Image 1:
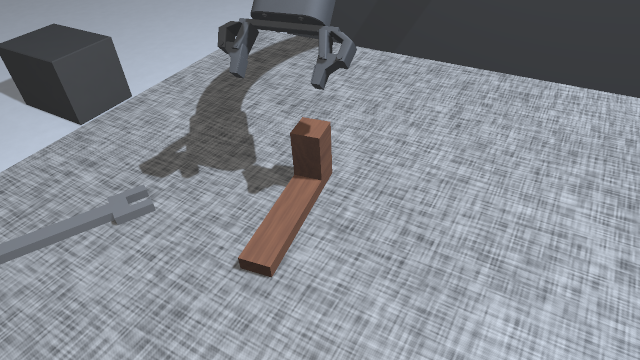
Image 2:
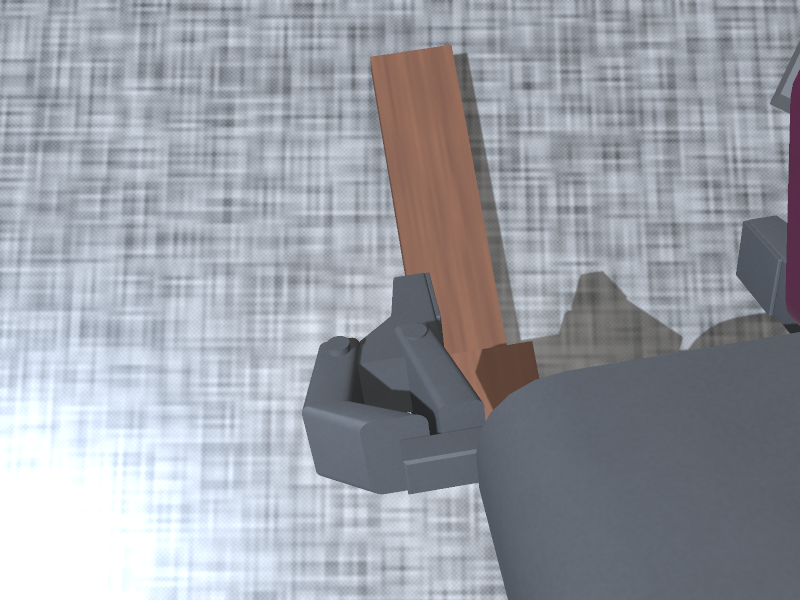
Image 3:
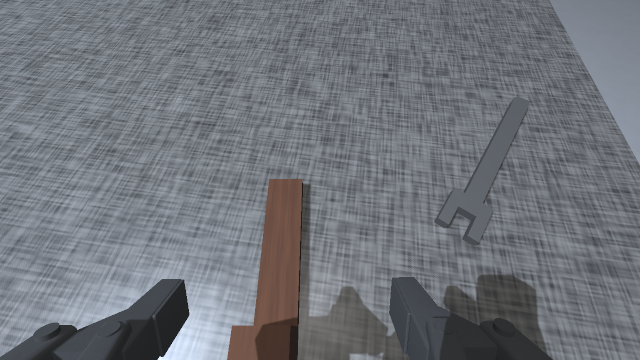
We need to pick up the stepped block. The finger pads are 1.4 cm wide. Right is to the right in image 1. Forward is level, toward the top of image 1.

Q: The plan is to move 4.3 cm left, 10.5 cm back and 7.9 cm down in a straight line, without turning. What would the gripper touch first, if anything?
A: Nothing
